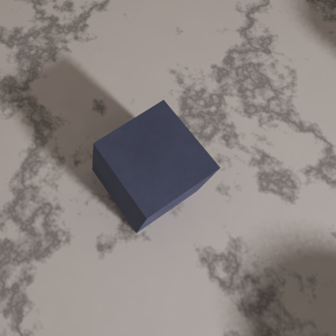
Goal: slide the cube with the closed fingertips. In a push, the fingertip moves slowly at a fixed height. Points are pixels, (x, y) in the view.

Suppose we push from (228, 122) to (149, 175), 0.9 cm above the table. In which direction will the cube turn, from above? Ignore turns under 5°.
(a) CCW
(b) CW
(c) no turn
c
